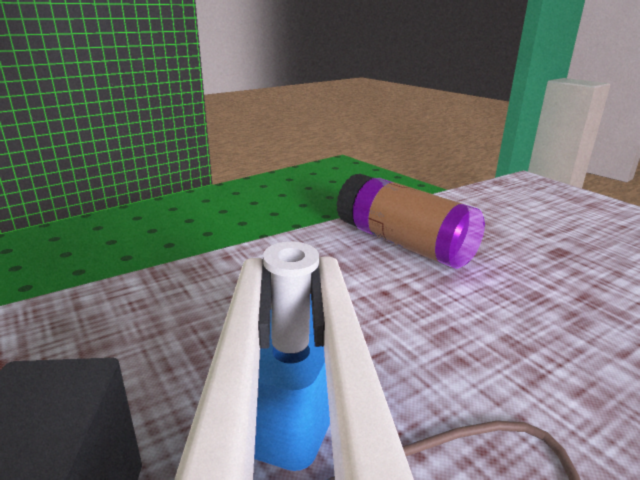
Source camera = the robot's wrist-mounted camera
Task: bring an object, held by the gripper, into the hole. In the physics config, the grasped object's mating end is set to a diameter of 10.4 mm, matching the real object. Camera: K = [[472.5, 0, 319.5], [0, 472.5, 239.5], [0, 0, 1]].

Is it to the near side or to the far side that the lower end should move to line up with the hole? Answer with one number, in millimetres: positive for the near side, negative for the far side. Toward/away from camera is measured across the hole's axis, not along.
-3.8
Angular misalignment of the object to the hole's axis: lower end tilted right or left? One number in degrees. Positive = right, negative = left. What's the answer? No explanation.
-1
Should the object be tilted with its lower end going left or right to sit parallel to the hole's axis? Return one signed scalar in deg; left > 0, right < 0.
-1
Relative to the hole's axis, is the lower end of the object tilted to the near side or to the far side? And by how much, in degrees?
2° to the far side
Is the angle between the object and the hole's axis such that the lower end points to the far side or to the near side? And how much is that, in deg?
2° to the far side
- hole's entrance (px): (291, 350)
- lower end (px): (290, 340)
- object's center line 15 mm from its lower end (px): (290, 296)
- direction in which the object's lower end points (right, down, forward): [-0.04, 0.88, 0.48]
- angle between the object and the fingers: 93°
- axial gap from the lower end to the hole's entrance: 6.8 mm
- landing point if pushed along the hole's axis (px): (290, 359)
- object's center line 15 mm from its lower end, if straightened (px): (289, 295)
